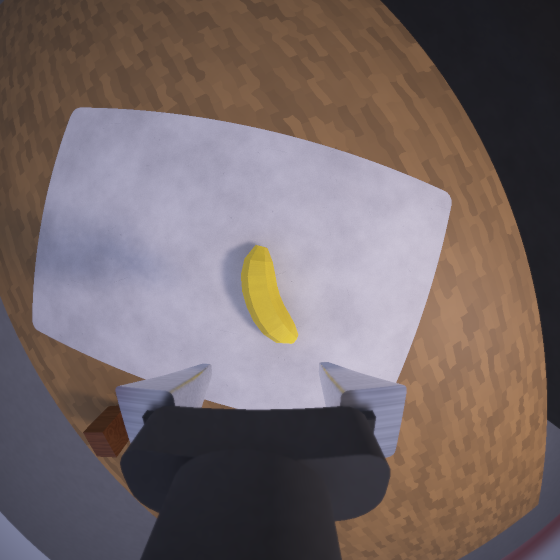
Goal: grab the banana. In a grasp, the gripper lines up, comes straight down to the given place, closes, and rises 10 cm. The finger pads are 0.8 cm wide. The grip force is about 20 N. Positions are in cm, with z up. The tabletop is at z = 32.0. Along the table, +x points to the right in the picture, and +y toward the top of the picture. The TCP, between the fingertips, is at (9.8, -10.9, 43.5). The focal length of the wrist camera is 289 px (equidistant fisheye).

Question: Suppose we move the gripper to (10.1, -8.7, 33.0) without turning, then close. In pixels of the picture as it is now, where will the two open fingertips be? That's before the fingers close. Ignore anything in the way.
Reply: (240, 297) and (307, 296)

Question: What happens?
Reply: It's held firmly, and lifts cleanly.

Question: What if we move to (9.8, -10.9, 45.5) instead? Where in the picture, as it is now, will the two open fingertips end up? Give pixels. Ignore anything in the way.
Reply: (203, 385) and (323, 384)

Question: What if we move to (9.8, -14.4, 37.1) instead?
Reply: (231, 374) and (306, 373)
